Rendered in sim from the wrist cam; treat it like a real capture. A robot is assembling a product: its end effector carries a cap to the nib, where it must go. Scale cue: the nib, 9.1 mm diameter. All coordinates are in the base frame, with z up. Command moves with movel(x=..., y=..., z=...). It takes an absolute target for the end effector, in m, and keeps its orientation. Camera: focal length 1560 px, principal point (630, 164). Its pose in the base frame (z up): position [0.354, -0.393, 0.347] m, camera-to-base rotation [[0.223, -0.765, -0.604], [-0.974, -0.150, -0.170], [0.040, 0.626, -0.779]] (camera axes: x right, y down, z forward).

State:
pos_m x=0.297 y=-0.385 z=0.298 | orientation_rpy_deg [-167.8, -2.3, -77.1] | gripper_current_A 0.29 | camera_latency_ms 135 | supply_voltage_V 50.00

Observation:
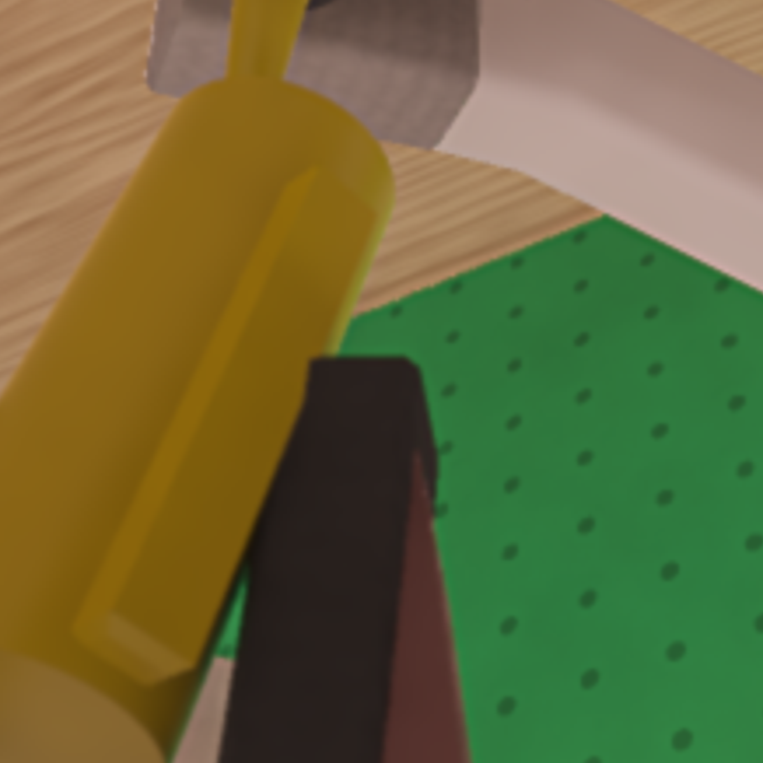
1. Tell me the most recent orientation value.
[-167.8, -2.3, -77.1]

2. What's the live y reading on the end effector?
-0.385 m

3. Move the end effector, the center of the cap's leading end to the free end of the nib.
movel(x=0.297, y=-0.383, z=0.295)

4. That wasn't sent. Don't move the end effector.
movel(x=0.297, y=-0.385, z=0.298)
